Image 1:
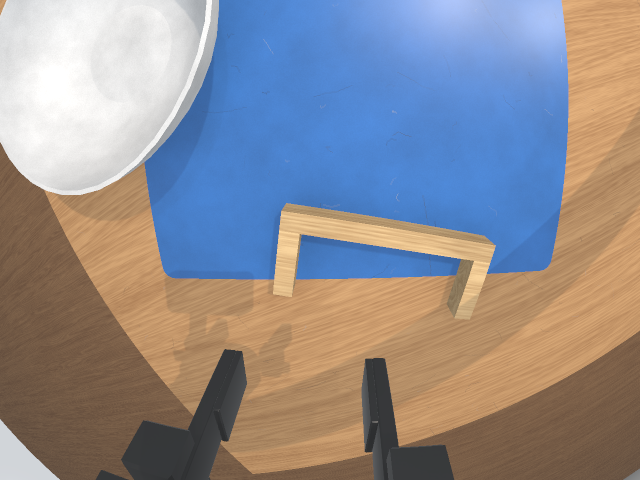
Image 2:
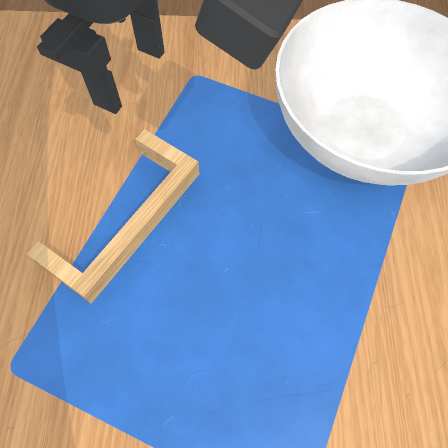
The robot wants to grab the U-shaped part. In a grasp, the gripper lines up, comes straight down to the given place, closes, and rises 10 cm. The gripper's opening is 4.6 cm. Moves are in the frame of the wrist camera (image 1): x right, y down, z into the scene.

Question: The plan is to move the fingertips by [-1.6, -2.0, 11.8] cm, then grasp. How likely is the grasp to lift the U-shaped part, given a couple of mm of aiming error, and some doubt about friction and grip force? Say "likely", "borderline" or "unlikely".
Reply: borderline
